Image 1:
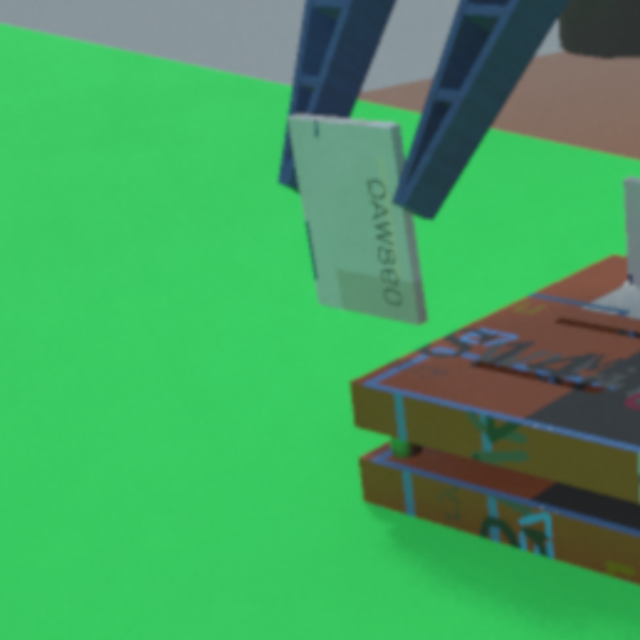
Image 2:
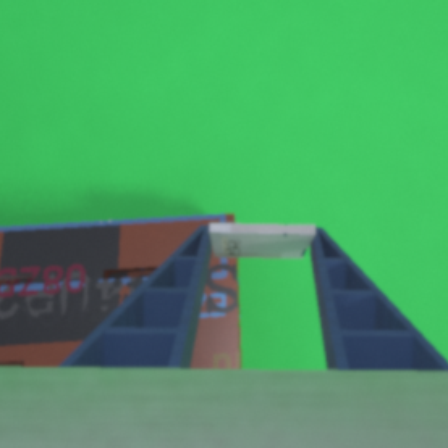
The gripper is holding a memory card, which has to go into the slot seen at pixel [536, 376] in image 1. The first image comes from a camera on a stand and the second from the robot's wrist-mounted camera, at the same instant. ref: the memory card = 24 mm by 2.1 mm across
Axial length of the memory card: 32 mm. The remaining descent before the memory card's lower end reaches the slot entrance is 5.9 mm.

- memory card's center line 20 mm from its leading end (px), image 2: (261, 239)
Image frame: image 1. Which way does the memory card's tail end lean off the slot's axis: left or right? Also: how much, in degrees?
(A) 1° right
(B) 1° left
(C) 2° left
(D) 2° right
C
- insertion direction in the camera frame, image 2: [-0.02, 0.41, 0.91]
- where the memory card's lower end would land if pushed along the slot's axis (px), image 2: (258, 257)
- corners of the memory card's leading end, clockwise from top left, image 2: (215, 249), (302, 251), (302, 259), (214, 257)
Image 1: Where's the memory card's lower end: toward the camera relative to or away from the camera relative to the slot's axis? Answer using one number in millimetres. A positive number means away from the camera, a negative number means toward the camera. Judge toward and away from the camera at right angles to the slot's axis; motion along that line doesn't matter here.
+19.6
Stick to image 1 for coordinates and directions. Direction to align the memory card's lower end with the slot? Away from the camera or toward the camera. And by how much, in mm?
toward, 19.6 mm
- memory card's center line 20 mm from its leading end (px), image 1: (353, 194)
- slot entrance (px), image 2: (147, 271)
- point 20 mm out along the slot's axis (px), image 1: (526, 251)
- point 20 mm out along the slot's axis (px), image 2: (133, 261)
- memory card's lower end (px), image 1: (372, 313)
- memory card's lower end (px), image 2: (258, 254)
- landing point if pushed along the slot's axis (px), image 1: (375, 347)
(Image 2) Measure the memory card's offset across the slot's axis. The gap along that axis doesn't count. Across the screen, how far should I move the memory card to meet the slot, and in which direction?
31.2 mm to the left
